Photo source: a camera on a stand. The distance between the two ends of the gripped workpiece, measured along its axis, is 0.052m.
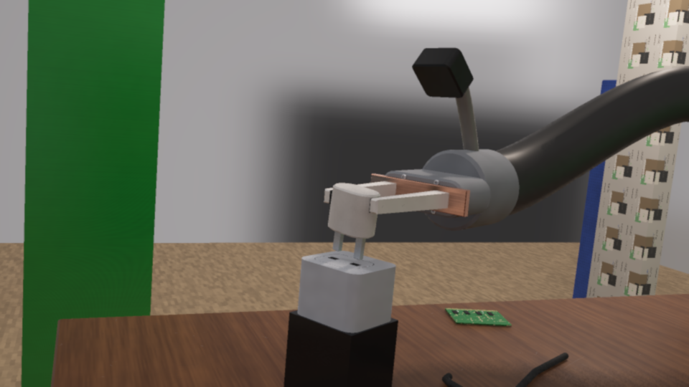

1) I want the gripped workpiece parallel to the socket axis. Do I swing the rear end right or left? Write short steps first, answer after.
Bottom at [347, 254]
50 mm back along its center line: [356, 192]
If it were straight, that would be at [352, 190]
The difference has a component of 3.4 px right
At about 1.31 px/mm, that's 3.4 / 1.31 = 2.6 mm
Its rear end leans asin(2.6 / 50) = 3° that way, so its bottom points left
Answer: left
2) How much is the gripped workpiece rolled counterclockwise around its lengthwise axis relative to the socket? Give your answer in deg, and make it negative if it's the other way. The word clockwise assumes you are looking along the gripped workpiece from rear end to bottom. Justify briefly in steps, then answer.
Across its bottom, its midline runs from [334, 249] to [361, 260]
Matched to the socket, that would run from [333, 249] to [361, 260]
So it's rolled about 1° clockwise
Answer: -1
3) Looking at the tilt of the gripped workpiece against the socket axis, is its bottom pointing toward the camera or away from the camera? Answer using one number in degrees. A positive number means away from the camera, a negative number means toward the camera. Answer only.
+5
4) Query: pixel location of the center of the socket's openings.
[344, 261]
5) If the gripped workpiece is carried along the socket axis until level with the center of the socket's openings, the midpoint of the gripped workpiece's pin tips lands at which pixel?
[346, 261]
